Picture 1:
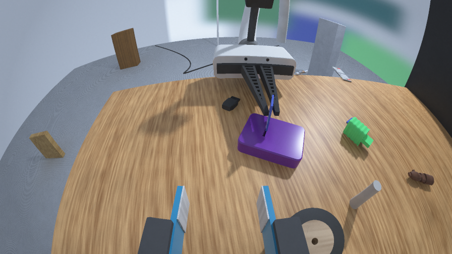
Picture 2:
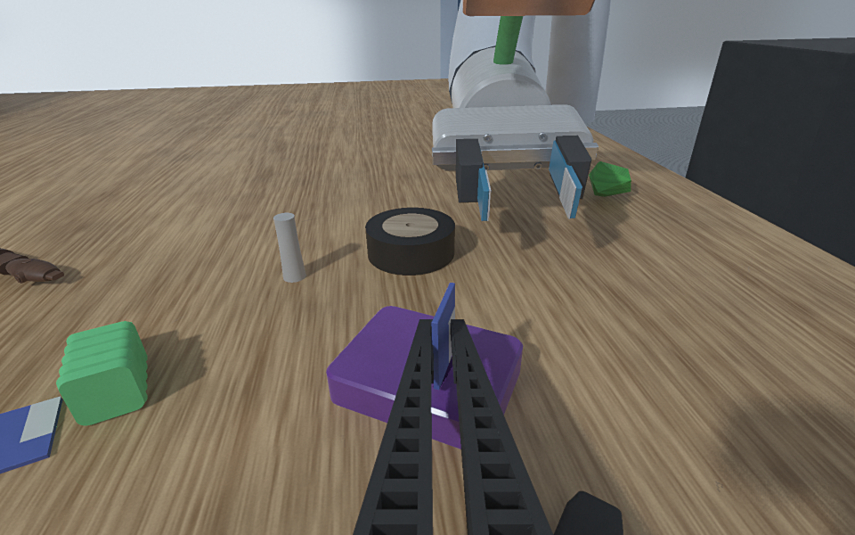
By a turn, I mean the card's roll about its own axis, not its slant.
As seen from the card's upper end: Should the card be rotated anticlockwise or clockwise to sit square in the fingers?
Anticlockwise
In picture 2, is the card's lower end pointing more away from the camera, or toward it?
Away
